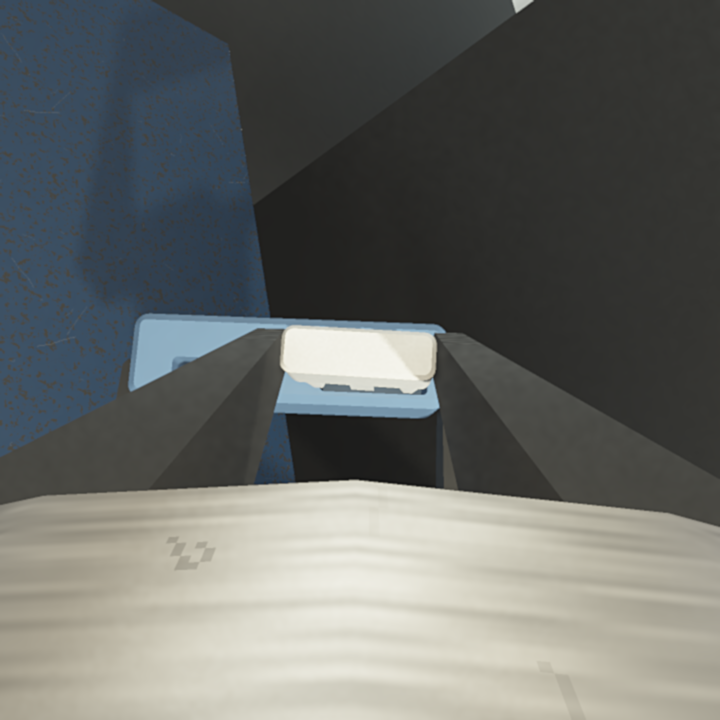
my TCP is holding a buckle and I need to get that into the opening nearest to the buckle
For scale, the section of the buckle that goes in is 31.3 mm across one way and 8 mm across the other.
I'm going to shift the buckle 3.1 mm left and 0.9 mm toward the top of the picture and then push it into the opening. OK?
No. That move goes the wrong way. Tilt the buckle's rear end 3° right, pivoting on its leading end. Shift the buckle 3.1 mm right and 0.9 mm toward the top of the picture. Then slide it straight in.

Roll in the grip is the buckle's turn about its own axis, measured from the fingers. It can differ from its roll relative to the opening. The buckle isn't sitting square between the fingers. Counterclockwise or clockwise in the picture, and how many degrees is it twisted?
Clockwise, 2°
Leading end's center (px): (363, 376)
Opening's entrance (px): (373, 378)
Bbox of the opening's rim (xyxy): [318, 362, 428, 395]
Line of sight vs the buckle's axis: 10°
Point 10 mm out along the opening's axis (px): (374, 372)
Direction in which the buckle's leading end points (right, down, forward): [0.06, 0.19, 0.98]
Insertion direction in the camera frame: [0.00, 0.19, 0.98]

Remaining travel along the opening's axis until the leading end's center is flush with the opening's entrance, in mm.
Unclear when looking along the axis: about 0 to 18 mm. A side view would help.
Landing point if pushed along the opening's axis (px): (363, 381)
